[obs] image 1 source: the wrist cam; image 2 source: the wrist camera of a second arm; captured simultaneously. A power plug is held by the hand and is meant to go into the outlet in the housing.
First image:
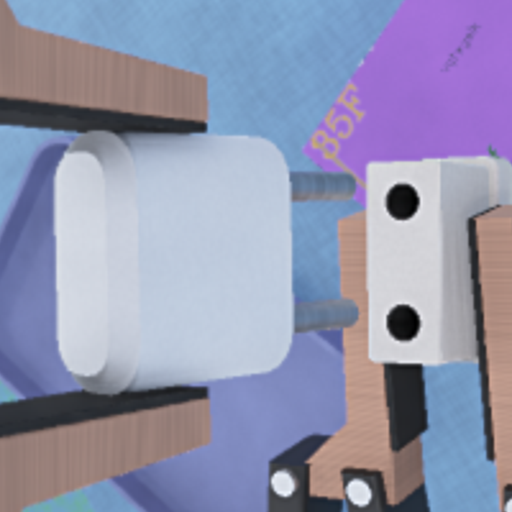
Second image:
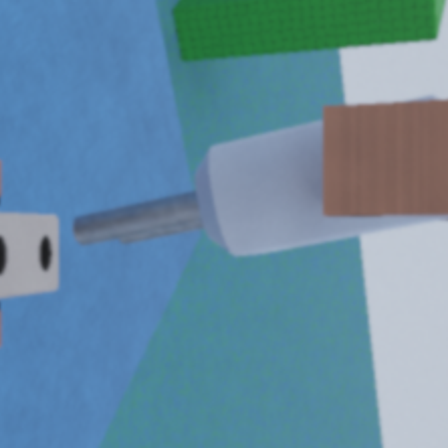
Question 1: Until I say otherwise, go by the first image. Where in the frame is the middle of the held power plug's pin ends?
(348, 249)

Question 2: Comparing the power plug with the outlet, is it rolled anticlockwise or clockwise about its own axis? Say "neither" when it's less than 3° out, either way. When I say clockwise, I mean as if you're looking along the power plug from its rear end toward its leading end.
neither

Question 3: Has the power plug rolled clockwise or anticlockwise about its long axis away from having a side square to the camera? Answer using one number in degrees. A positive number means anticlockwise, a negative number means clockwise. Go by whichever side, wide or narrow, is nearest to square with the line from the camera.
-3

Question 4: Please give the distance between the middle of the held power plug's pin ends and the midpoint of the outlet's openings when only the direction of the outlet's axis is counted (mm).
11

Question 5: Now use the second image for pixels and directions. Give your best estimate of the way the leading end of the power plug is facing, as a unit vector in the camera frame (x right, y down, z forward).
[-0.89, 0.19, 0.42]

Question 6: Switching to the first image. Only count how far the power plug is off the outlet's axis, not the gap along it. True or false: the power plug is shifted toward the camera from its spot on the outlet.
False

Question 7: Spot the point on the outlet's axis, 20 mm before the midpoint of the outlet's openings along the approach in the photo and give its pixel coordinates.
(342, 265)

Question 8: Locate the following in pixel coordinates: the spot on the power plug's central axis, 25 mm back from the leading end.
(233, 255)

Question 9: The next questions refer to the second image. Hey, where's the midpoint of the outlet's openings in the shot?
(23, 254)

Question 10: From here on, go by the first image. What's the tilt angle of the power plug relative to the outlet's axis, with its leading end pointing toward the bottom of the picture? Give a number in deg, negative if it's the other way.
-1

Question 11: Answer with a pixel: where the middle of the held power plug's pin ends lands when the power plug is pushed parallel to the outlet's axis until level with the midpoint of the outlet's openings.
(382, 248)

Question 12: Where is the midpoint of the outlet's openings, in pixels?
(402, 262)

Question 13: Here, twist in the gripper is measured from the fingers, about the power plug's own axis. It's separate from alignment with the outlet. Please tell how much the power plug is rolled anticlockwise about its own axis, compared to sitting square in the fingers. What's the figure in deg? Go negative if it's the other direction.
0

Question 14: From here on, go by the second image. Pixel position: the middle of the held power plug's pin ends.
(99, 231)

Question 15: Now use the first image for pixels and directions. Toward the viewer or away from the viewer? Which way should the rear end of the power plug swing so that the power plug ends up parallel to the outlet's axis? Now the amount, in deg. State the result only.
11° toward

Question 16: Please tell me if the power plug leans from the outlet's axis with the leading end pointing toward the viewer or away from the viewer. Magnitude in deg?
11° toward

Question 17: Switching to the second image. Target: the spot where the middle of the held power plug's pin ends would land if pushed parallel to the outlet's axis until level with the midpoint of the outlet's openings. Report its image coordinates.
(28, 231)

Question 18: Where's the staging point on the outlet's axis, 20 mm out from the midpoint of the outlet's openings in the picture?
(150, 255)

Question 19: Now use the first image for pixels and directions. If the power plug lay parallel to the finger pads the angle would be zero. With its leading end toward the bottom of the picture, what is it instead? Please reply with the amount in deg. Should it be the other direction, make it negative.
-1

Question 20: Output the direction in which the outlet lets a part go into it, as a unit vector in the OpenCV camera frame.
[0.56, 0.00, 0.83]

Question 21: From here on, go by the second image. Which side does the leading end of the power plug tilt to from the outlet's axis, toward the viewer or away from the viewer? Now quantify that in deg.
1° away

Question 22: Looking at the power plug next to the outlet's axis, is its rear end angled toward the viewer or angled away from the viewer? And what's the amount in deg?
1° toward

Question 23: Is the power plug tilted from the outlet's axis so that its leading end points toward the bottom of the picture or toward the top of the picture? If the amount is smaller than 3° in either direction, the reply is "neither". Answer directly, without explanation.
Down

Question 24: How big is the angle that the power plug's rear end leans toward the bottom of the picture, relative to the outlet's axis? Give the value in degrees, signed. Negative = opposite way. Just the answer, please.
-11
